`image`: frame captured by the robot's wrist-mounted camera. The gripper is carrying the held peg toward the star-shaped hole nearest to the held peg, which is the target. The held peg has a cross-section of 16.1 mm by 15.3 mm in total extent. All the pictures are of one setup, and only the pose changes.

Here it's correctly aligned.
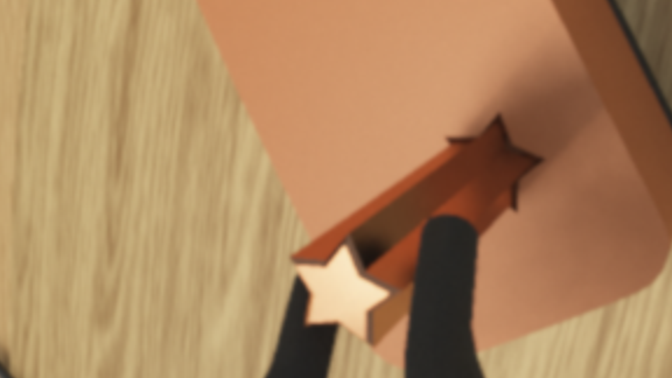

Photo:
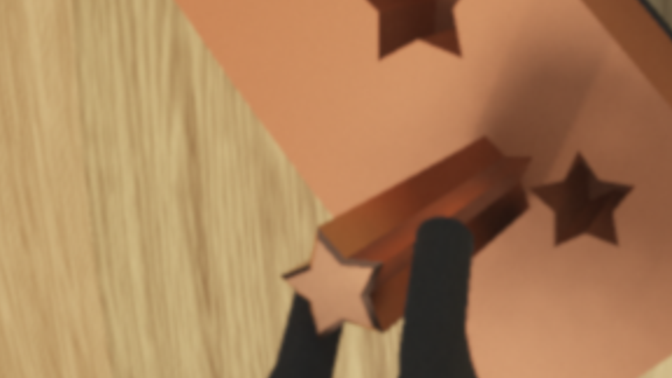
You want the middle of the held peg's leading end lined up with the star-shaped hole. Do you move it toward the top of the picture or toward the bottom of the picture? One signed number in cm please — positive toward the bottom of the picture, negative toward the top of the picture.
+0.43

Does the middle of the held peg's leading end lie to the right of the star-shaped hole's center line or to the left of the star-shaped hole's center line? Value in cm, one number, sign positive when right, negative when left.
-1.61

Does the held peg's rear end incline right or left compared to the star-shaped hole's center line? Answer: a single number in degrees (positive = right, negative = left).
-1

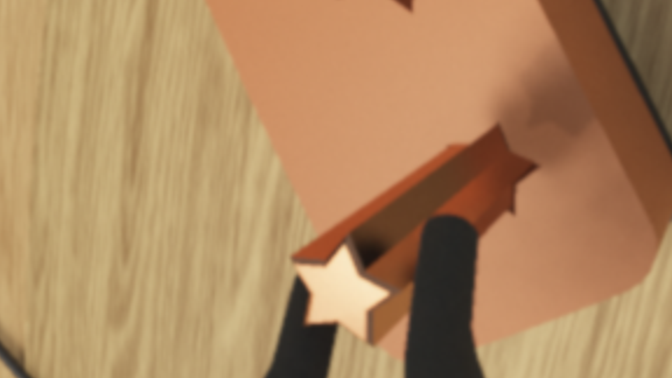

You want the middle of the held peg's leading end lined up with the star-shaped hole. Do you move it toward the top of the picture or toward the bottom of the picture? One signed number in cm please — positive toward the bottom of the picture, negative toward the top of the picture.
+0.47

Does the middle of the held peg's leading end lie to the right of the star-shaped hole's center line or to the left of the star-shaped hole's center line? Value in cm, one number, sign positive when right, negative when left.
+0.38

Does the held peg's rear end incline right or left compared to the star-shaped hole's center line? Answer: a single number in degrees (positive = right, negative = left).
0

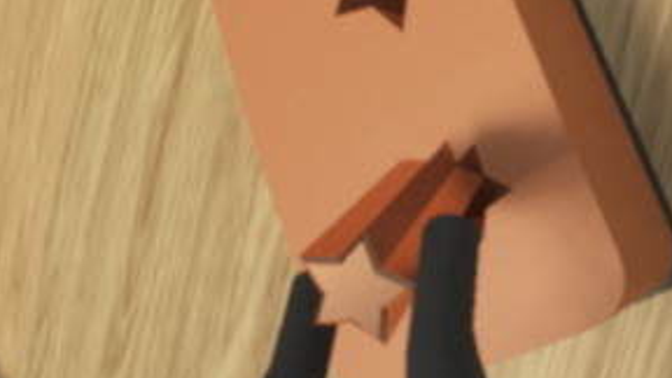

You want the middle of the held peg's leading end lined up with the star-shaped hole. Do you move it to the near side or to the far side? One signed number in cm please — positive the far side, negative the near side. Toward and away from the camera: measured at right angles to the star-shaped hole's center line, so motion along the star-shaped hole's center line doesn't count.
-0.09

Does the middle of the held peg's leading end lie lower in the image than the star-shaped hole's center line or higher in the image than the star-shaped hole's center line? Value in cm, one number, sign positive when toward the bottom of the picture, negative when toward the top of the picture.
-0.30

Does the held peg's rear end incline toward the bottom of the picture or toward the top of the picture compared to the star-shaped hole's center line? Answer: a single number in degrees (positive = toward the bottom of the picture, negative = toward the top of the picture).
+12

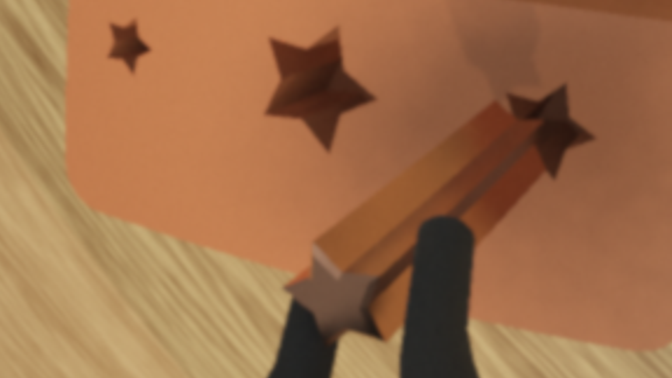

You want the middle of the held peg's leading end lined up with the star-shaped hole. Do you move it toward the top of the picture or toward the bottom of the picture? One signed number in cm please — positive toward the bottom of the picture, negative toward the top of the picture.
+0.03

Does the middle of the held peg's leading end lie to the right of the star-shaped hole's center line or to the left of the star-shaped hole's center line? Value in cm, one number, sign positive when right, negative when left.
-0.34

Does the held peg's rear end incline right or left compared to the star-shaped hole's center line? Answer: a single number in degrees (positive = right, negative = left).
-5
